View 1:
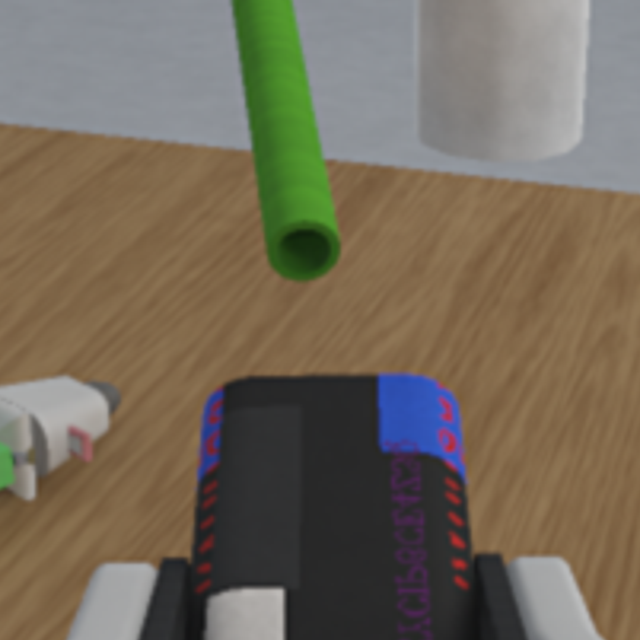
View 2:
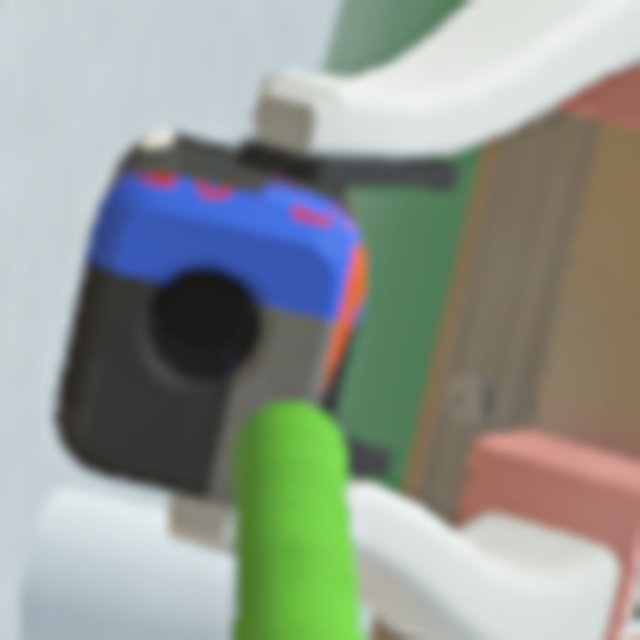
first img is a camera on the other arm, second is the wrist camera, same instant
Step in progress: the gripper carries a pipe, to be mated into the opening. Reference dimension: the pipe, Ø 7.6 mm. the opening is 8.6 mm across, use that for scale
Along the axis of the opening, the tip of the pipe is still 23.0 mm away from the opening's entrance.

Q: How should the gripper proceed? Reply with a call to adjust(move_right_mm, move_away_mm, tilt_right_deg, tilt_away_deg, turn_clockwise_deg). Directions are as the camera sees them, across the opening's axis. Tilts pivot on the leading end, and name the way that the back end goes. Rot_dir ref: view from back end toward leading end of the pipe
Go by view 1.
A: adjust(4.4, 7.2, 6, 2, 0)
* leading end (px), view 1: x=304, y=251
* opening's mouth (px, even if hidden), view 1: x=350, y=452
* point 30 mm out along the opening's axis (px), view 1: x=346, y=270
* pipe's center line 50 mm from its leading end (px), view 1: x=264, y=15
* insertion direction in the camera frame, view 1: [0.06, 0.63, -0.78]
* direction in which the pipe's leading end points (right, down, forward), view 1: [0.16, 0.65, -0.75]
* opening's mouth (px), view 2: x=204, y=325
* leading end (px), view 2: x=289, y=456
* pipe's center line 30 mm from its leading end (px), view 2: x=295, y=593
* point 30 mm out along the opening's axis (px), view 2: x=197, y=385
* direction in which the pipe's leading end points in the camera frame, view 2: [-0.07, -0.36, 0.93]
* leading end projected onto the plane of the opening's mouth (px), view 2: x=286, y=403
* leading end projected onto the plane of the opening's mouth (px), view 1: x=302, y=392
